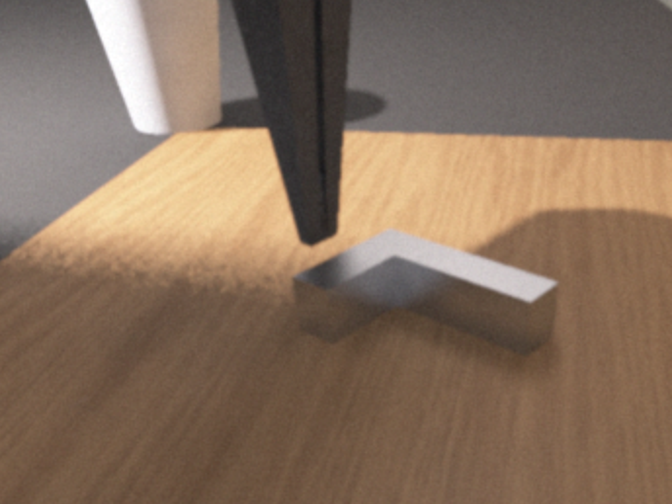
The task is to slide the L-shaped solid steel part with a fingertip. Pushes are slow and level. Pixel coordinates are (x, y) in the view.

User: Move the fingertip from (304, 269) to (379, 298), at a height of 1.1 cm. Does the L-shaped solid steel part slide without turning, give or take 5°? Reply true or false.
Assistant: false
